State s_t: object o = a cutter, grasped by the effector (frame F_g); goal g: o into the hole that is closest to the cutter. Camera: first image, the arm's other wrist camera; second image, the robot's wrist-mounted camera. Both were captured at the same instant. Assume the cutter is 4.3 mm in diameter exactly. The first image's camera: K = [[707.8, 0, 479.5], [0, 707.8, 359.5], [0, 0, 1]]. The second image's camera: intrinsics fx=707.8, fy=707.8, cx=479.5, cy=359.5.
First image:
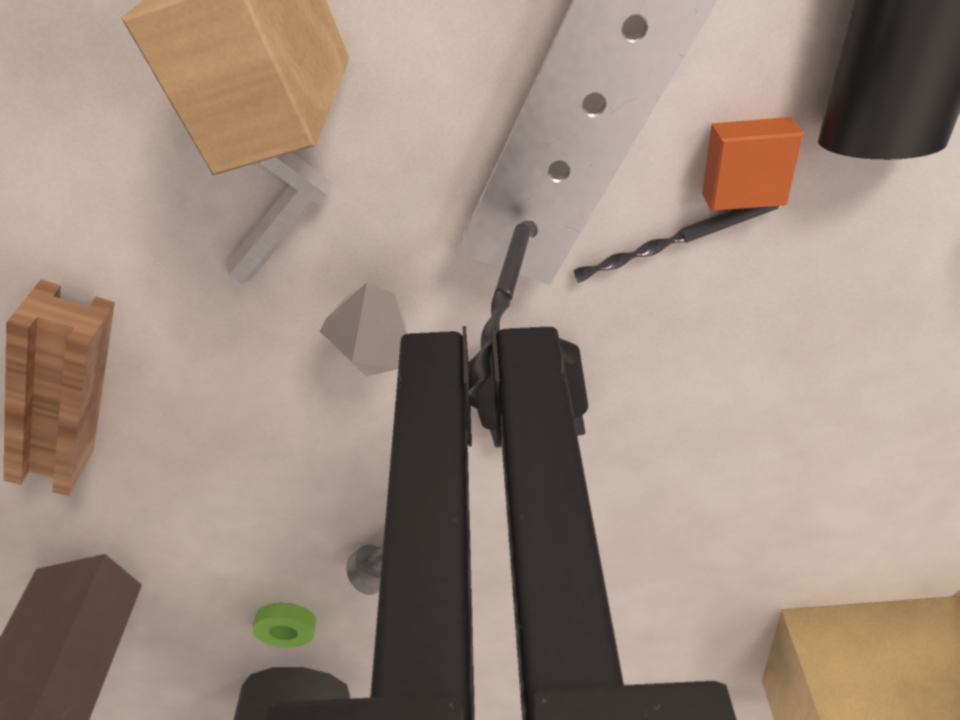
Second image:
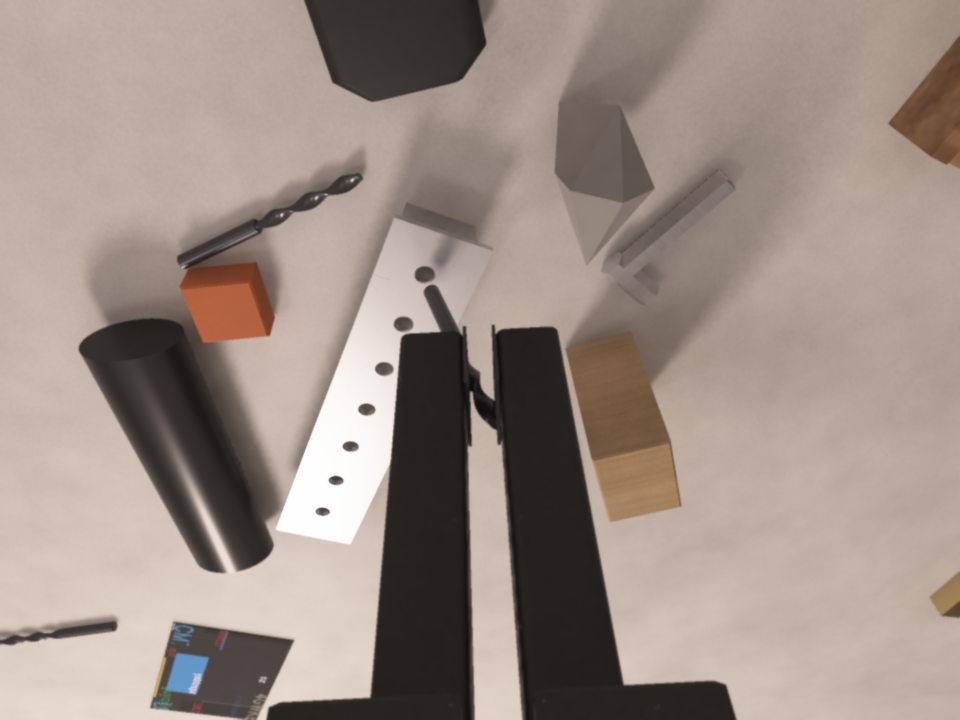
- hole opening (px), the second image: (425, 274)

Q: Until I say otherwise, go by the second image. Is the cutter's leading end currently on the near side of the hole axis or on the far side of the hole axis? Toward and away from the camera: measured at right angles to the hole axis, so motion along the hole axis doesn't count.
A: far side

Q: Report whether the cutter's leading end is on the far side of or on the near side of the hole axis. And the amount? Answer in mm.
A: 2.4 mm to the far side
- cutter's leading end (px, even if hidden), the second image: (431, 291)
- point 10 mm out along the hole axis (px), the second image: (424, 296)
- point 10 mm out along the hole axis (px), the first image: (529, 251)

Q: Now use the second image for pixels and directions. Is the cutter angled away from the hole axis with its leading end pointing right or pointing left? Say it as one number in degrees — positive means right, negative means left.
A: -13

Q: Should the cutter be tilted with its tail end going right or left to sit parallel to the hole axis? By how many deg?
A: 13° left

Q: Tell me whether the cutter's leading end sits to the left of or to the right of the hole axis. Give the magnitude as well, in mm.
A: 1.6 mm right

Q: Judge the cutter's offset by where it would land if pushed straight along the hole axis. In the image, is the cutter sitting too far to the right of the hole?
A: Yes
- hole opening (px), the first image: (527, 230)
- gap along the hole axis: 4.1 mm
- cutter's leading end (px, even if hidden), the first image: (522, 229)
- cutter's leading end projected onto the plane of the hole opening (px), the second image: (430, 282)
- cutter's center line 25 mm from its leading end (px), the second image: (454, 340)

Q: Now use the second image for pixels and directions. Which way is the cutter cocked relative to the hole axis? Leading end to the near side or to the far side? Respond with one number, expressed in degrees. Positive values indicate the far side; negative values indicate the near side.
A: 6

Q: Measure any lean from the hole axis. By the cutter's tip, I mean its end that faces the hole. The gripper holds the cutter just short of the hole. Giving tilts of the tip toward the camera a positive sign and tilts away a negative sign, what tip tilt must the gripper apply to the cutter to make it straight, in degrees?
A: +6°
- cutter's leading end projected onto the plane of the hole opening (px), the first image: (522, 221)
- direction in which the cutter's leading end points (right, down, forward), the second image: [-0.28, -0.54, 0.79]
